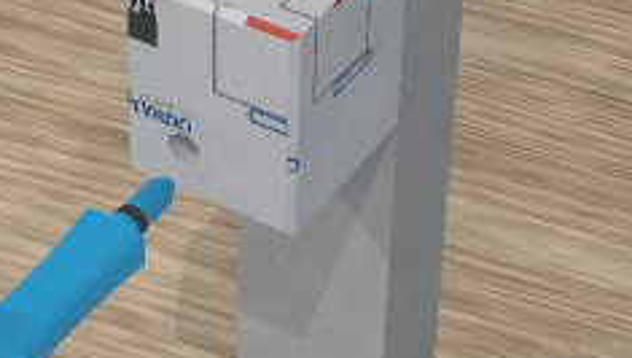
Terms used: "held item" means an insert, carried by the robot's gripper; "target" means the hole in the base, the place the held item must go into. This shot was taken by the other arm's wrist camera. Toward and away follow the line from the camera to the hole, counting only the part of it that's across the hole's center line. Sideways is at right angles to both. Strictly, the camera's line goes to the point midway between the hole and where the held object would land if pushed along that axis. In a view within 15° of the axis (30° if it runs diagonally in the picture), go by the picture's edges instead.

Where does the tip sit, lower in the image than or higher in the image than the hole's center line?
lower

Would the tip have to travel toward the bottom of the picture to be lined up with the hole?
no

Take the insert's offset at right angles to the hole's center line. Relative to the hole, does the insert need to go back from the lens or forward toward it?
Back from the lens, 1 mm.

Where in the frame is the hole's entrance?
(183, 148)

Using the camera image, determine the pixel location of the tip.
(168, 183)

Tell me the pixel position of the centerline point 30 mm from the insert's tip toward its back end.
(24, 328)

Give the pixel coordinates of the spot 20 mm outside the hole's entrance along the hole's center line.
(91, 238)

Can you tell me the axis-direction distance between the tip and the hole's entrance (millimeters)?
7 mm

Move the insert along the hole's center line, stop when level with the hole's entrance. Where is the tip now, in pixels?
(198, 153)

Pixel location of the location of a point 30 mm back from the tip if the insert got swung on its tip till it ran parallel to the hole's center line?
(21, 327)
